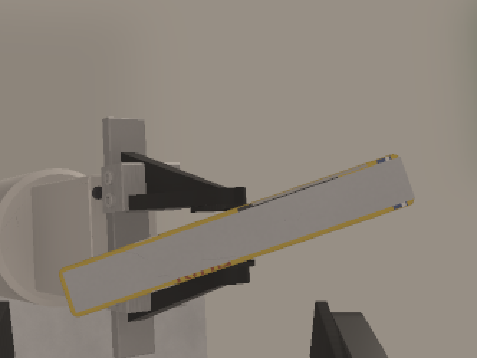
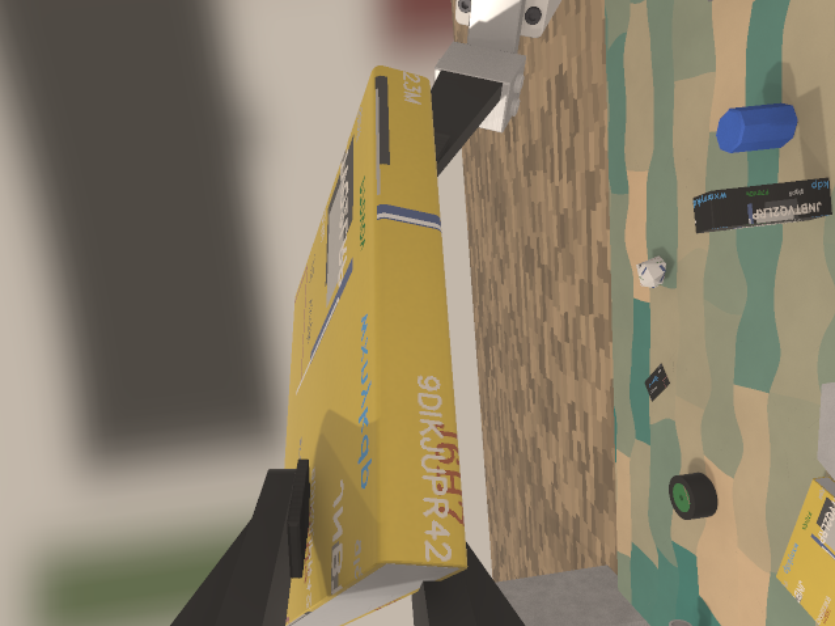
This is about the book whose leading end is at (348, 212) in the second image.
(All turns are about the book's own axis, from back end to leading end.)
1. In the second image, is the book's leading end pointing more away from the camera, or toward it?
away
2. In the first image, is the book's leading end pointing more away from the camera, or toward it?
toward
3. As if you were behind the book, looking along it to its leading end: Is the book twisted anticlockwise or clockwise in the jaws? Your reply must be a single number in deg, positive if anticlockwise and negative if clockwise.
-16
